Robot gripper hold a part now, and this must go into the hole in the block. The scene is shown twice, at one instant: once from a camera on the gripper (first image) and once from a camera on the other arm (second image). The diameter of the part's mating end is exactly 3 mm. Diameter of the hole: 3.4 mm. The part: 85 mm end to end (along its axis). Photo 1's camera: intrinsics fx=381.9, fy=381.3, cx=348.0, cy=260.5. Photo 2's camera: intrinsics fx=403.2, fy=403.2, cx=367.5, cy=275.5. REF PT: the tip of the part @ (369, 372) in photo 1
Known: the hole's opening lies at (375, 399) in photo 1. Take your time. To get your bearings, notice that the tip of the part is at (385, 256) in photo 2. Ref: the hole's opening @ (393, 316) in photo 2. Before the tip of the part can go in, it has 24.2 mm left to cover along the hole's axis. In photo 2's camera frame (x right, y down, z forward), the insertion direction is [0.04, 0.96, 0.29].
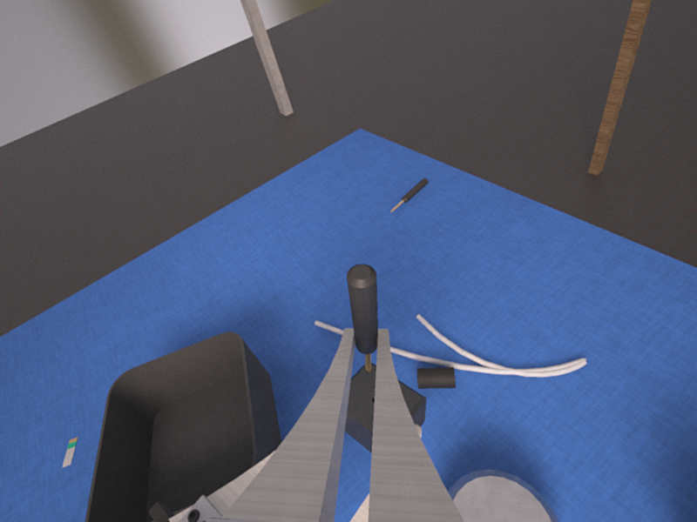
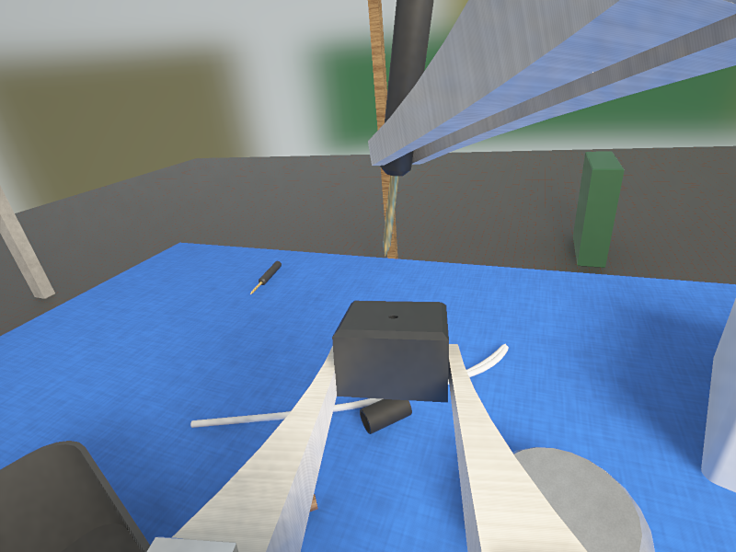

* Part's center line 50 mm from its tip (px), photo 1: (365, 323)
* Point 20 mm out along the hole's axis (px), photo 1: (374, 378)
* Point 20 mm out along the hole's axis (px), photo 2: (392, 266)
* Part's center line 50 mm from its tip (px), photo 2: (402, 109)
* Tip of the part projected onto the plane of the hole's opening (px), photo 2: (387, 317)
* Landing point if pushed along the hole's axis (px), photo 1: (371, 398)
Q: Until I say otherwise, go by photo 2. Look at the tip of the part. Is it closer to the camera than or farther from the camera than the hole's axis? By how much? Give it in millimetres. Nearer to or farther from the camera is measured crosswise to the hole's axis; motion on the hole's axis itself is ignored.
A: Closer, 0.7 mm
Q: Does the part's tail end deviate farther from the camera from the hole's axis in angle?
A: No
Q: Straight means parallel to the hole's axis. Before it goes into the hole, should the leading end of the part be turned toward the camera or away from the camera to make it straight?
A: toward
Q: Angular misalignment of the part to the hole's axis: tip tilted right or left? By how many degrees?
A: Left, 8°
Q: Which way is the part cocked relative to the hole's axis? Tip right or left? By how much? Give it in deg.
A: Left, 8°
